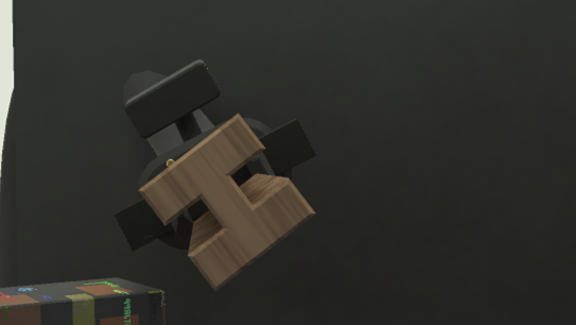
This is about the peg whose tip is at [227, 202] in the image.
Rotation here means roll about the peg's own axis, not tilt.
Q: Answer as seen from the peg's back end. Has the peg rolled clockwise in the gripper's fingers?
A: yes
